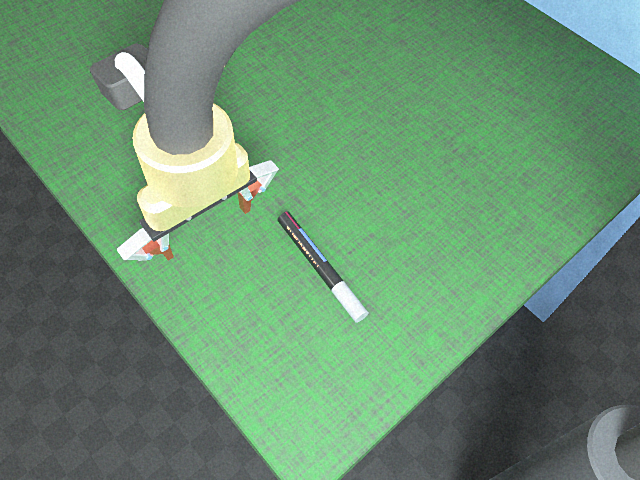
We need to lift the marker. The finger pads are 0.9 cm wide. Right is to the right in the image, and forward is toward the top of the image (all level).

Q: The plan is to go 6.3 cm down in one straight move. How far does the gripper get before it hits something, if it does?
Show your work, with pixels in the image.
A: Path of the gripper's tip: (207, 231) to (215, 264)
Height above the table: 8.4 cm to 2.1 cm
Nothing is in the way.
Answer: All the way
